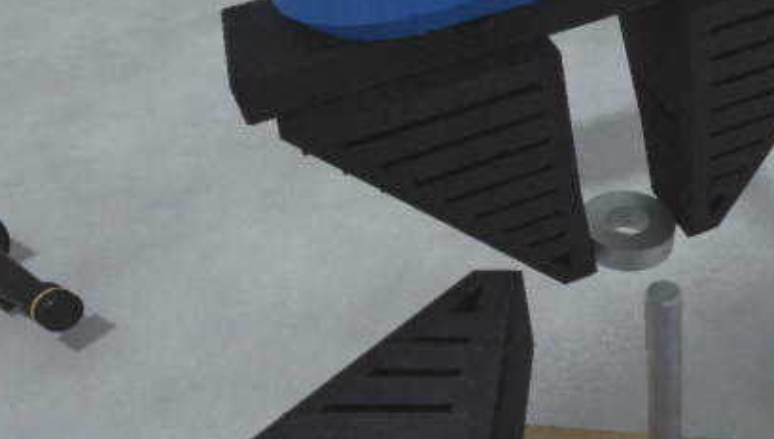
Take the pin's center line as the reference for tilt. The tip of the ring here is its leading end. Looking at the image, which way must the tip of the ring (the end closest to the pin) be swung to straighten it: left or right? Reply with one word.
right
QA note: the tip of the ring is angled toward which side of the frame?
Left
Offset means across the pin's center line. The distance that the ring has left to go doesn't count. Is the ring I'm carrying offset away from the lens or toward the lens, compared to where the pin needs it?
It's offset away from the lens.
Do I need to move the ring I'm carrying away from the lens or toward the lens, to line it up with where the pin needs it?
I need to move it toward the lens.
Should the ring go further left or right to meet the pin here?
right
